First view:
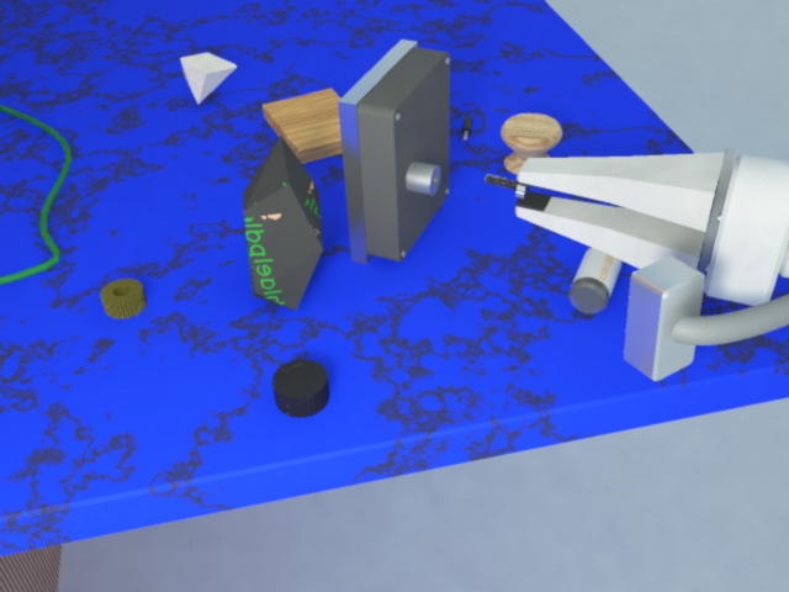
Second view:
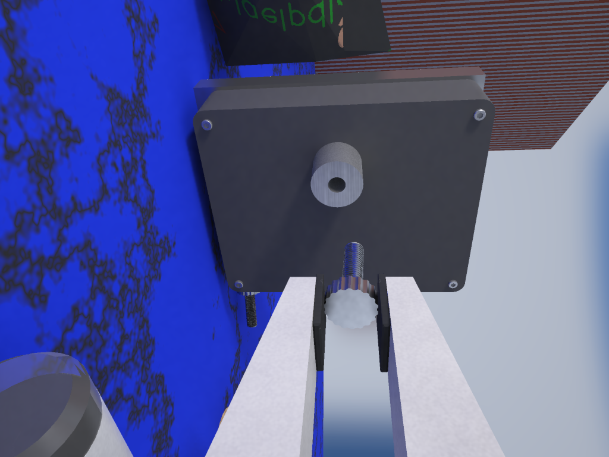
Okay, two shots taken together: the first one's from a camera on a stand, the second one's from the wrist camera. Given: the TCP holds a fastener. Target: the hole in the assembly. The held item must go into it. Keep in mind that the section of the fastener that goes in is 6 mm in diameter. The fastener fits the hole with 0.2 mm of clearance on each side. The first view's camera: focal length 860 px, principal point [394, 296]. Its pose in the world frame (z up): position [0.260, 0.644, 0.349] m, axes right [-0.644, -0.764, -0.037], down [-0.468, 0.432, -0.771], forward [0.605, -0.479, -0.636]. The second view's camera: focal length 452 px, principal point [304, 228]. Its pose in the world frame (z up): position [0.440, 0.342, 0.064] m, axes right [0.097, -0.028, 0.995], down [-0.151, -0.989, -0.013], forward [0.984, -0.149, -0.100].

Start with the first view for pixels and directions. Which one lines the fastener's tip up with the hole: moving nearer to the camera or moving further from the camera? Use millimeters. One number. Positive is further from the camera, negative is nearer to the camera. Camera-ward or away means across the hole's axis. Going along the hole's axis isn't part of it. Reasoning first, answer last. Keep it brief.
The first view: leading end at [486, 178], hole at [435, 180]
The second view: leading end at [354, 249], hole at [336, 185]
Let g be the gap along the axis, d the offset away from the first view's camera, and s the offset downward in the first view
s ≈ -7.5 mm
In the first view it looks 30.5 mm out along the axis: 0.95 g + 0.32 d = 30.5
In the second view it looks 19.6 mm out along the axis: 0.49 g + 0.75 d - 0.44 s = 19.6
Solving: g = 31.8 mm, d = 1.0 mm
So: -1.0
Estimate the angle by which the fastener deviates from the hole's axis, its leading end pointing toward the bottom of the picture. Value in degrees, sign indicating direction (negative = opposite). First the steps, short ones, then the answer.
Leading end at [486, 178]
20 mm back along its center line: [517, 186]
If it were straight, that would be at [517, 184]
The difference has a component of 1.8 px toward the bottom of the picture
At about 1.66 px/mm, that's 1.8 / 1.66 = 1.1 mm
Its tail end leans asin(1.1 / 20) = 3° that way, so its leading end points toward the top of the picture
So: -3
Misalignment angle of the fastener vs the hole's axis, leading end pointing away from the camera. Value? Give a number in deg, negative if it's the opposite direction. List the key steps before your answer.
If it were straight, the fastener would be seen about 75° from end-on
It's seen about 75° from end-on
Its tail end leans 75 - 75 = 0°
So: 0
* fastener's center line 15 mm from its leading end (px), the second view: [352, 280]
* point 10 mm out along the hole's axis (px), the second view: [336, 199]
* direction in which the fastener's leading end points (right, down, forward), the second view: [0.12, -0.55, 0.83]
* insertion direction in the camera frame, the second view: [0.07, -0.57, 0.82]
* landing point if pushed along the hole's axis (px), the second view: [352, 196]
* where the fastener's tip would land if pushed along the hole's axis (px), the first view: [438, 168]
